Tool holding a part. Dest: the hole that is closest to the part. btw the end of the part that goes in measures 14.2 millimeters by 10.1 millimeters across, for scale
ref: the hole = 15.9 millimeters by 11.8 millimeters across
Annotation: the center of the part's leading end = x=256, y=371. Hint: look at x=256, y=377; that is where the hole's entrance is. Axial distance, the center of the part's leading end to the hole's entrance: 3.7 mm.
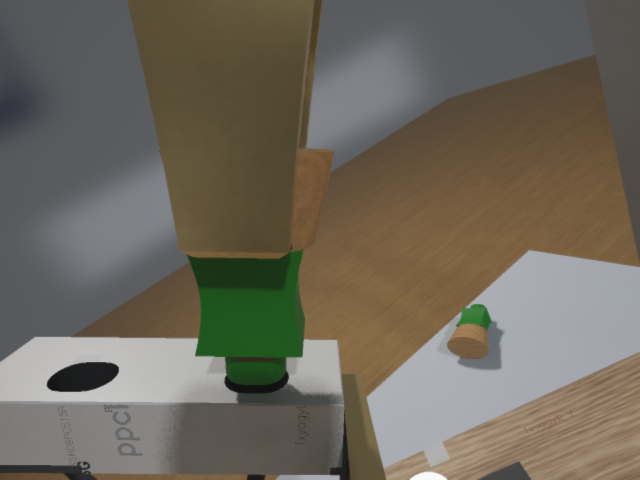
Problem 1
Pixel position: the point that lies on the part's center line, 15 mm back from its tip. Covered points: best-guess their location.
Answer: x=254, y=314
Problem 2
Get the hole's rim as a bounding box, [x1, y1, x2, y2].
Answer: [224, 363, 288, 393]
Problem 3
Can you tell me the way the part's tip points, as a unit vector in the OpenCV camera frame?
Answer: [-0.02, 0.96, 0.27]
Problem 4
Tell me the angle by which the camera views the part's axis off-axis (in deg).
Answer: 55
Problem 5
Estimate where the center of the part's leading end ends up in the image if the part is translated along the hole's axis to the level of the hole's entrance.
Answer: x=257, y=385
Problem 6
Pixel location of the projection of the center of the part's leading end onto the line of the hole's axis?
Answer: x=256, y=364
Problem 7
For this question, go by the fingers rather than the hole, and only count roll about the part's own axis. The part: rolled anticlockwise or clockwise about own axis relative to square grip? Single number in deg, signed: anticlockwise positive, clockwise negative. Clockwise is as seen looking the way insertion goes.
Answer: 1
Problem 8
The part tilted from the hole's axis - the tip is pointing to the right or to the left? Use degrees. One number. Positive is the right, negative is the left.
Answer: 0
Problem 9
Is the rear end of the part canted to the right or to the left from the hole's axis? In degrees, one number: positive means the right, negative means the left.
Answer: 0
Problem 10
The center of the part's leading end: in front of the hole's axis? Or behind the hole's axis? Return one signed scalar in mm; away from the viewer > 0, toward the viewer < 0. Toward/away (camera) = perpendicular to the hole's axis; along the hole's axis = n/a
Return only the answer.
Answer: -2.9
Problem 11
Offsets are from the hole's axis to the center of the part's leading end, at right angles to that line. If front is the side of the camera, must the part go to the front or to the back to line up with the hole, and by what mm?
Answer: To the back, 2.9 mm.
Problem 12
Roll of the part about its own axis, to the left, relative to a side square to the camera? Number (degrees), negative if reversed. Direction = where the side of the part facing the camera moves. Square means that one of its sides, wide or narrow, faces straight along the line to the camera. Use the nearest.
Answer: 10
